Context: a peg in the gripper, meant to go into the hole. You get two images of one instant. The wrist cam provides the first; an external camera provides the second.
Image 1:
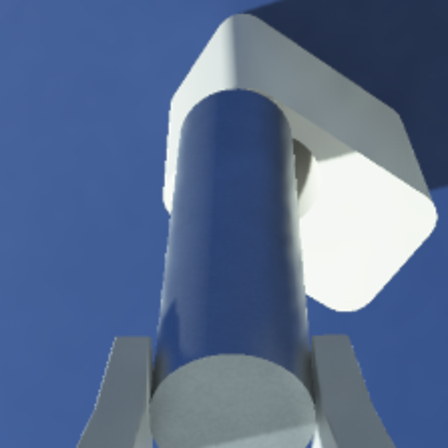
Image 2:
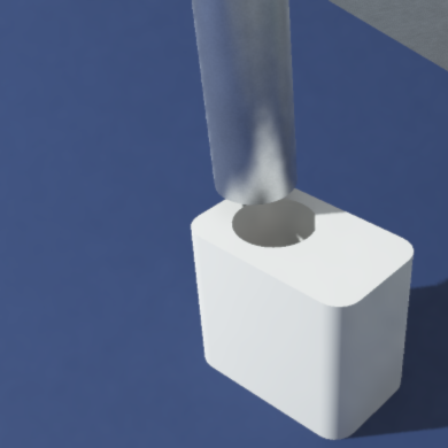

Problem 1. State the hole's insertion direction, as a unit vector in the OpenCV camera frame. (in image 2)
[-0.01, 0.78, 0.63]

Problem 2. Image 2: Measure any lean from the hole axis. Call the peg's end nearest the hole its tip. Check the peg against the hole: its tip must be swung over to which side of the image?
Left

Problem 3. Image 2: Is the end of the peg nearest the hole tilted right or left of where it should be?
right

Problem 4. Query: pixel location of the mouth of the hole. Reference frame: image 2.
(274, 222)

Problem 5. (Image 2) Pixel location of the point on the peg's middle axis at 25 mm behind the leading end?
(251, 122)

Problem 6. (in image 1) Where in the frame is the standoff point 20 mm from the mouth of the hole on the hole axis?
(269, 215)

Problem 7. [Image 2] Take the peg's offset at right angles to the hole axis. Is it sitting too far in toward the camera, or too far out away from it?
Too far out away from it

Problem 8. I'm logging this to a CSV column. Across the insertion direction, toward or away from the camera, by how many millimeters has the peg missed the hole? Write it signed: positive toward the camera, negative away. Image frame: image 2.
-16.9

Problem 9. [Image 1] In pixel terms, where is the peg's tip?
(235, 143)

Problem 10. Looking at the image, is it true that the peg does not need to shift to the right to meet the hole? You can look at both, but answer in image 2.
No

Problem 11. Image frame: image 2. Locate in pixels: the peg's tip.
(256, 180)

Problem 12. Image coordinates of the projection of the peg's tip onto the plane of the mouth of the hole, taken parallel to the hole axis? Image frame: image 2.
(256, 197)

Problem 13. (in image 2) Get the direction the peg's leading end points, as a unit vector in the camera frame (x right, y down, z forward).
[0.02, 0.76, 0.65]

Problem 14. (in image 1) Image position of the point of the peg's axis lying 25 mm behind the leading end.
(235, 187)

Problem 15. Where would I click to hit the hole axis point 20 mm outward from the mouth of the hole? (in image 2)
(273, 175)

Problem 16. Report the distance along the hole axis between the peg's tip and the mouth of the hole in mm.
7.3 mm

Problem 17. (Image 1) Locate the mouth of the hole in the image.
(266, 183)

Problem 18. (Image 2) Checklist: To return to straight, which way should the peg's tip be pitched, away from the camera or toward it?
The tip should be pitched 2° toward the camera.

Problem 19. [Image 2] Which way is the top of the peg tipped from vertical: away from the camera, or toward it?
toward

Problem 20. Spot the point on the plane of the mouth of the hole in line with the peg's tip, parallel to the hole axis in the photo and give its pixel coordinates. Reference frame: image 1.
(235, 132)

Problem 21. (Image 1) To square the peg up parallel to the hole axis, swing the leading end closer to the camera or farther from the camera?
farther
